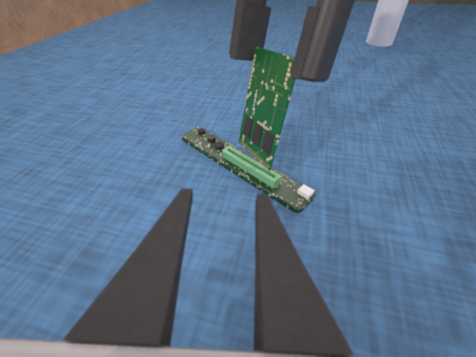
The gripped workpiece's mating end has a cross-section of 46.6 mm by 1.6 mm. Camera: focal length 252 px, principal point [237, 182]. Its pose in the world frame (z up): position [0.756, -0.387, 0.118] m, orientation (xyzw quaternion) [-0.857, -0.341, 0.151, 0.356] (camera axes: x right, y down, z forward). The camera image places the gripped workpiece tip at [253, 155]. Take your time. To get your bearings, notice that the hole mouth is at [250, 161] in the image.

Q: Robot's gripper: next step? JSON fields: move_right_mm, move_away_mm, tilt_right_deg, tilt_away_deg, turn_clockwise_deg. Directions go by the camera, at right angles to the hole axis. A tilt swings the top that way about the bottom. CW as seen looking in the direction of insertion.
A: {"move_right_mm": -2.1, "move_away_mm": -2.4, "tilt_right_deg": -10, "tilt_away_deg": -13, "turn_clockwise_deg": -20}

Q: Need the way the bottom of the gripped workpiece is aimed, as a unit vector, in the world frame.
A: [0.02, -0.28, -0.96]

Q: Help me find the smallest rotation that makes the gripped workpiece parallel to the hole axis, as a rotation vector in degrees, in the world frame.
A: [16, 1, 0]

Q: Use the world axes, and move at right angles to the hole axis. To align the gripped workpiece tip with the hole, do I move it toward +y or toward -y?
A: -y

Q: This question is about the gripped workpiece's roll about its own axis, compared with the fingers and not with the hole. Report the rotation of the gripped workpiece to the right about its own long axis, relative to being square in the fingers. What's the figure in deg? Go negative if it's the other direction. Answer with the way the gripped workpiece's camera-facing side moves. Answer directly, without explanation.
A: -14

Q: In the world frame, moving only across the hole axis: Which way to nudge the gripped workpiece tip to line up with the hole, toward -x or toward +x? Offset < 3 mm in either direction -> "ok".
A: ok

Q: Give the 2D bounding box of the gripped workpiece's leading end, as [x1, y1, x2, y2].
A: [238, 142, 270, 170]

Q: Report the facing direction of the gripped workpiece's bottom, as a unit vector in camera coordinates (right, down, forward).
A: [-0.17, 0.84, 0.52]

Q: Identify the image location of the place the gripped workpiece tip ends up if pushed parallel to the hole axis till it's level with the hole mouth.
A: [252, 160]

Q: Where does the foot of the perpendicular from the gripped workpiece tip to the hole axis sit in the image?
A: [250, 157]

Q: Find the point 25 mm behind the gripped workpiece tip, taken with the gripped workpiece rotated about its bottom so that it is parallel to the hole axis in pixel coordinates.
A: [254, 126]
